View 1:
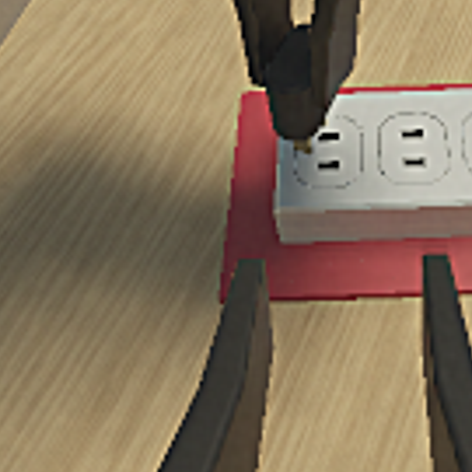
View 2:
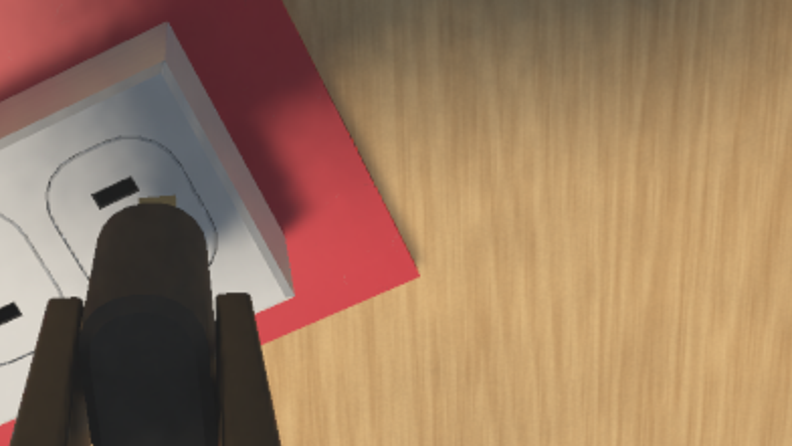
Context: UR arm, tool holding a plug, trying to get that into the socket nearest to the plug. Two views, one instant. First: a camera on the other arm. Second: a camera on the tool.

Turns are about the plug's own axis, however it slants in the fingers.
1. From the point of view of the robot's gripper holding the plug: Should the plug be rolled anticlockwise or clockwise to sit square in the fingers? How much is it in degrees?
Clockwise, 4 degrees

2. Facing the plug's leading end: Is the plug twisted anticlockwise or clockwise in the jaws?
Clockwise

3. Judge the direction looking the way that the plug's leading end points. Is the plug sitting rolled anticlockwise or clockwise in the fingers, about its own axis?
Anticlockwise
